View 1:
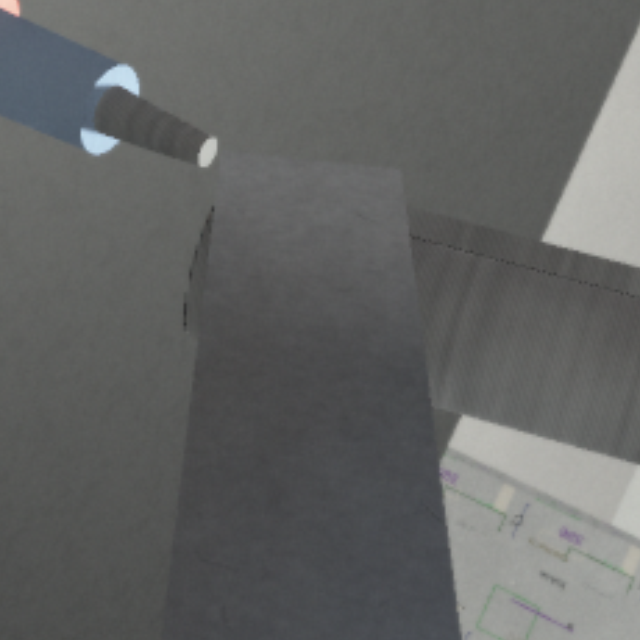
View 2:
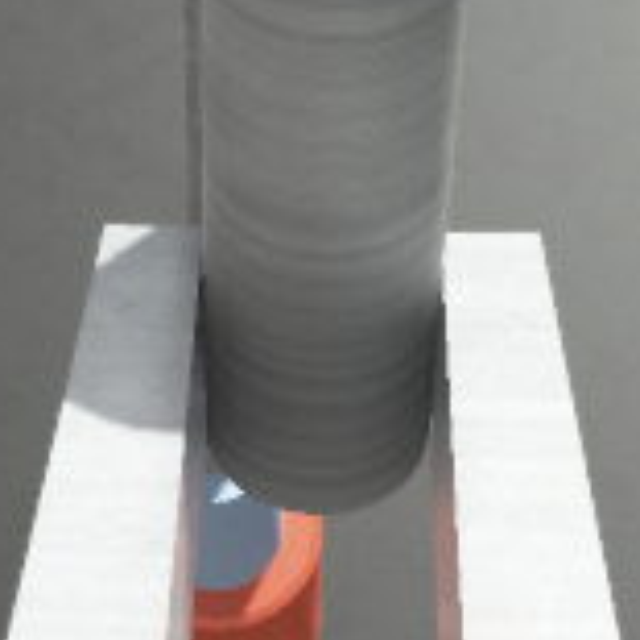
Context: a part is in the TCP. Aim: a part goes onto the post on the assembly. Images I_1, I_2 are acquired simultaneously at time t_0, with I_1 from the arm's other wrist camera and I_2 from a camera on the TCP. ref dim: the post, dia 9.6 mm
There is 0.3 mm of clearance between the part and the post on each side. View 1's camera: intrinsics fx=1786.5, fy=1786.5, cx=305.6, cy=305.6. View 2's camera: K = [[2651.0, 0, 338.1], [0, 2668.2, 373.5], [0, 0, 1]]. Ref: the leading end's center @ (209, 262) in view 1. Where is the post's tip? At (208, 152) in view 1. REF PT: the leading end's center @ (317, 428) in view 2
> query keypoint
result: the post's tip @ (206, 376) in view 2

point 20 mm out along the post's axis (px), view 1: (399, 235)
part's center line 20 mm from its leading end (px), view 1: (427, 322)
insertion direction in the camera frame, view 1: [-0.83, -0.39, 0.39]
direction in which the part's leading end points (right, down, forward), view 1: [-0.95, -0.26, 0.16]
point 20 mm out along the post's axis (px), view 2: (195, 235)
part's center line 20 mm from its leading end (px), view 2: (325, 200)
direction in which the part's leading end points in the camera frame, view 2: [-0.03, 0.64, 0.76]
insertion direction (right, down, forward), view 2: [-0.01, 0.40, 0.92]
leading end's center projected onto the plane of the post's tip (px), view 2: (316, 457)
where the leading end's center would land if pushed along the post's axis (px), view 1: (166, 242)
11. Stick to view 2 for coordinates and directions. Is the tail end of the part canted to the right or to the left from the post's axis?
right
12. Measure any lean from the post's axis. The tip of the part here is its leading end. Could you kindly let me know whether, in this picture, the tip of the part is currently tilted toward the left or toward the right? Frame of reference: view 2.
The tip is tilted toward the left.
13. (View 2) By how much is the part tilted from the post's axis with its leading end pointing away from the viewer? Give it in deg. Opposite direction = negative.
-16
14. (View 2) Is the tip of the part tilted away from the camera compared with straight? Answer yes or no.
no
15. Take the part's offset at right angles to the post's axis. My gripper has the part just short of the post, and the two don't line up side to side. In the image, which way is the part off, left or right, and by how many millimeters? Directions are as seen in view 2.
Right, 6.8 mm
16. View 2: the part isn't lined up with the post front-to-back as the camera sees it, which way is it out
forward, toward the camera
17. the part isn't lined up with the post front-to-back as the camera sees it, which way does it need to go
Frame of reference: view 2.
back, away from the camera
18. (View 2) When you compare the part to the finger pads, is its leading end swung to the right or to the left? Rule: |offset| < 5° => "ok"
ok
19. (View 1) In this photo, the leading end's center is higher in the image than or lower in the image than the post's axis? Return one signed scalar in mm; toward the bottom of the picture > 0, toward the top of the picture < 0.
8.9
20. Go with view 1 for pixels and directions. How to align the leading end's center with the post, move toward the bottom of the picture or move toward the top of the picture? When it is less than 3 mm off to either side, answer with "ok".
up
